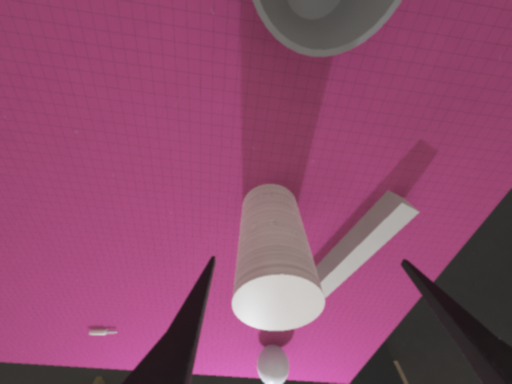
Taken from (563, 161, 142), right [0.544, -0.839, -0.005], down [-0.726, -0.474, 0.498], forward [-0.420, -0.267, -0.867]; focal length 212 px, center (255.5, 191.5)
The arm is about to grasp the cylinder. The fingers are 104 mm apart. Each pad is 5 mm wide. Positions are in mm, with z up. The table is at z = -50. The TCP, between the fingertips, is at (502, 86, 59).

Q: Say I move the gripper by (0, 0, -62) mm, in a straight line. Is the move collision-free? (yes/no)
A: yes
